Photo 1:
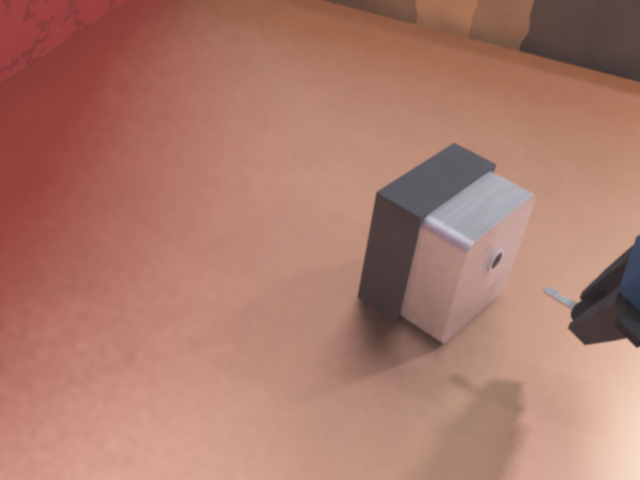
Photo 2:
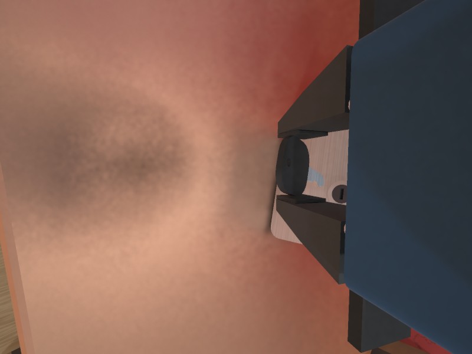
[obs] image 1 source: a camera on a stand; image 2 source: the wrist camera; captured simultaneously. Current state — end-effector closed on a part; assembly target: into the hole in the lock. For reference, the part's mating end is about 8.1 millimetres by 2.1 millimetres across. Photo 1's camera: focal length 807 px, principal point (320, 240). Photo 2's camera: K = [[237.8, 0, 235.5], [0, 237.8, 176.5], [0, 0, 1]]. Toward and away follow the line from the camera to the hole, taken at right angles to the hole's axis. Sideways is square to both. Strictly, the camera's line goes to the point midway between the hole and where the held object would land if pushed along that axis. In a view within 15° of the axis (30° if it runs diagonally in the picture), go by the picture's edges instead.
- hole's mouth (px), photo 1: (496, 260)
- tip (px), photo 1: (544, 288)
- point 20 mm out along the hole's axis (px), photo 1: (519, 274)
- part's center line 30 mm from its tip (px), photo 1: (581, 310)
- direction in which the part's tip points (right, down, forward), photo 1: [-0.74, -0.48, 0.46]
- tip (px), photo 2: (322, 183)
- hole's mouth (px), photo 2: (341, 193)
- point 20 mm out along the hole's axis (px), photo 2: (332, 189)
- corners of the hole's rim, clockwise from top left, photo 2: (340, 188), (343, 188), (342, 199), (339, 199)
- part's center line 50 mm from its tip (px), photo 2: (282, 160)
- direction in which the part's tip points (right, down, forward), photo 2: [0.63, 0.22, 0.75]
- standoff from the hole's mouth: 40 mm
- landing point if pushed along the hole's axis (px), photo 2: (341, 193)
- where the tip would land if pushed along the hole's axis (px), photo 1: (496, 260)
